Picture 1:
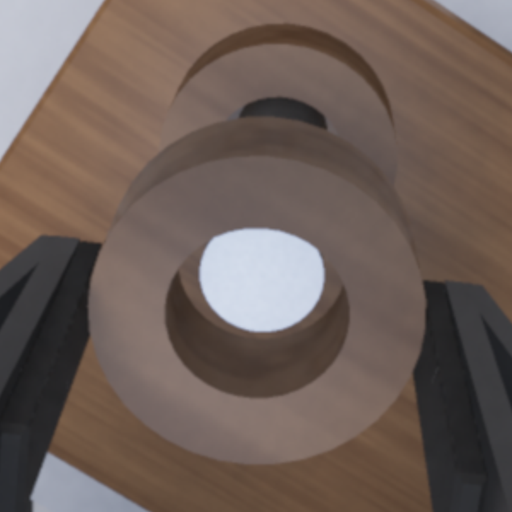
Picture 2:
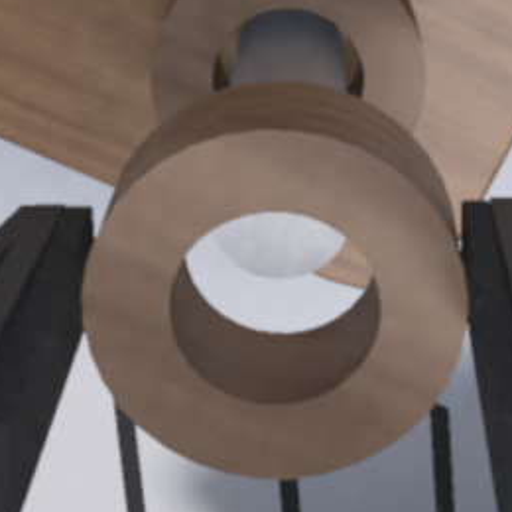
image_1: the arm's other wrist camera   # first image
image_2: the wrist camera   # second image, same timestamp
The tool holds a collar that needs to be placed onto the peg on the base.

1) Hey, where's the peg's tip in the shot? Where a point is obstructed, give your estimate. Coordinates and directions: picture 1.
[261, 275]
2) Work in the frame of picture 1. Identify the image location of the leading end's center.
[262, 261]
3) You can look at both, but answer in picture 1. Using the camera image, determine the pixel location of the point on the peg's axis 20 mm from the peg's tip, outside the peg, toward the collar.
[246, 383]
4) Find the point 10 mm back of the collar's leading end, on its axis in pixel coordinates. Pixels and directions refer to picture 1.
[257, 311]
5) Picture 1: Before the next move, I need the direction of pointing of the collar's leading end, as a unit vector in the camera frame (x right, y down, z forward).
[0.00, -0.24, 0.97]
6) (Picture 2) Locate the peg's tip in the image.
[280, 214]
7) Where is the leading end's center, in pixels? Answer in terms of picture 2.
[281, 245]
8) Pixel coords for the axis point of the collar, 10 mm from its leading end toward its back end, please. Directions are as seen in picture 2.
[275, 305]
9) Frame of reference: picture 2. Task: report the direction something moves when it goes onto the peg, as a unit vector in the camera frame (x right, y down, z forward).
[-0.02, -0.24, 0.97]
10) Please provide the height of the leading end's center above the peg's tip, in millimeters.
1
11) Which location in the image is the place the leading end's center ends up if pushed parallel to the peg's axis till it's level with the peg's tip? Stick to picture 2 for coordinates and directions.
[281, 237]
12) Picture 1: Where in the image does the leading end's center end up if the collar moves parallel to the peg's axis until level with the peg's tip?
[263, 255]
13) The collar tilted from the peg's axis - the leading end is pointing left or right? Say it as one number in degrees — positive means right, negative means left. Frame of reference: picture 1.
-1
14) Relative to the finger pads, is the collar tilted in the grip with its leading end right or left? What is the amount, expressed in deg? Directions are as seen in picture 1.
0°
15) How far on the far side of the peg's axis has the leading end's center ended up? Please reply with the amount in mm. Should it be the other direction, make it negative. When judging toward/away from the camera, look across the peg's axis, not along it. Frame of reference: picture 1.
-2
